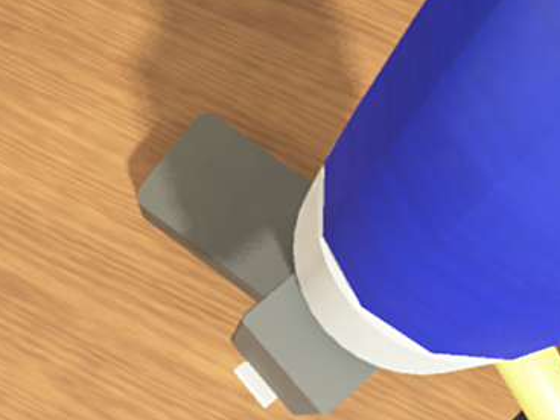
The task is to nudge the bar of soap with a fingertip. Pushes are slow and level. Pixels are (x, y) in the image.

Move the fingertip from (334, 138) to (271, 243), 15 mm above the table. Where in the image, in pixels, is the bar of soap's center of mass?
(240, 212)

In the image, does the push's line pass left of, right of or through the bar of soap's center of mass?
Right of it

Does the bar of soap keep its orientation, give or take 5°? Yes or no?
No
